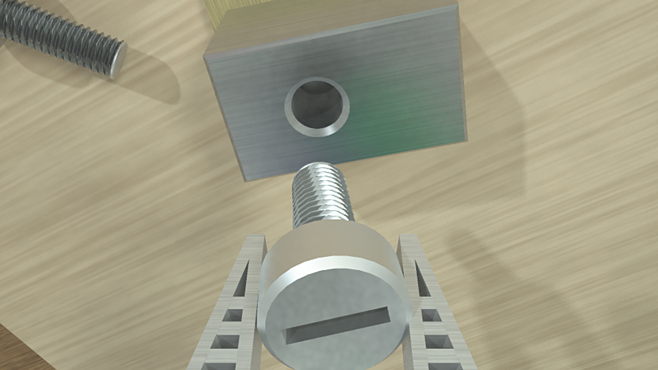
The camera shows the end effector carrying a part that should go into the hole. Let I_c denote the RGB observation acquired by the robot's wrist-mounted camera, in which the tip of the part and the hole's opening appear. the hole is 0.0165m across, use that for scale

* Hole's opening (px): [317, 107]
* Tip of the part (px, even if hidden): [318, 185]
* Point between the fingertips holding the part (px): [332, 247]
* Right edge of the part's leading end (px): [344, 184]
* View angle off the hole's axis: 24°
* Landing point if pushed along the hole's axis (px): [318, 144]

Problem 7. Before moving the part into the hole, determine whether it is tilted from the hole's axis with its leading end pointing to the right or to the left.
Left

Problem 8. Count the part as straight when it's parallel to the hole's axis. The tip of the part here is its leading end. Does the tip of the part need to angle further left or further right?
Further right

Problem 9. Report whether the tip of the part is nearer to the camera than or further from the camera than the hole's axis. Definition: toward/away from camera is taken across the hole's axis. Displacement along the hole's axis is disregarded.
Further

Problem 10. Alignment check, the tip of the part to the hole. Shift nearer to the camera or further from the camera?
Nearer

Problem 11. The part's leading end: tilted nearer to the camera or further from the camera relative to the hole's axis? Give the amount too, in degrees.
4° further

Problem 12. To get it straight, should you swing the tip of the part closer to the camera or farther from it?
closer

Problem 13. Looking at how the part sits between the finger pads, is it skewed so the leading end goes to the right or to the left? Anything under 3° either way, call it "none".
Left
